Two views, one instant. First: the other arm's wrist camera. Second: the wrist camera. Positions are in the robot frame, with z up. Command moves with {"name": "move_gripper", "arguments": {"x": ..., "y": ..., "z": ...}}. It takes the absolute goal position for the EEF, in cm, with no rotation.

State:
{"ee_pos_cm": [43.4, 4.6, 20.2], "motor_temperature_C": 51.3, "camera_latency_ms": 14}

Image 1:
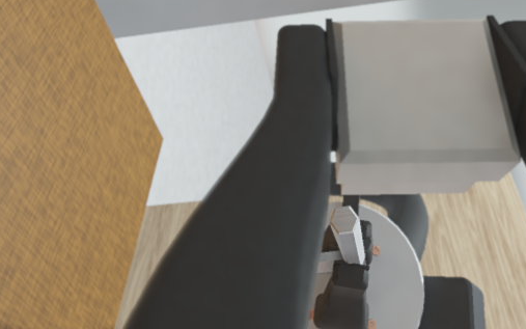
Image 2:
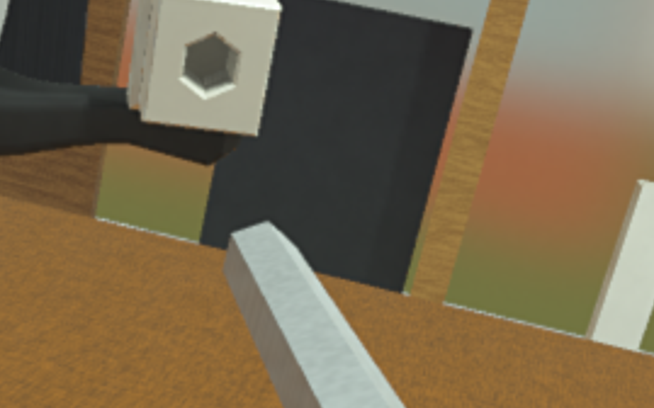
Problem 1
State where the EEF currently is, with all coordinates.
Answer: [43.4, 4.6, 20.2]
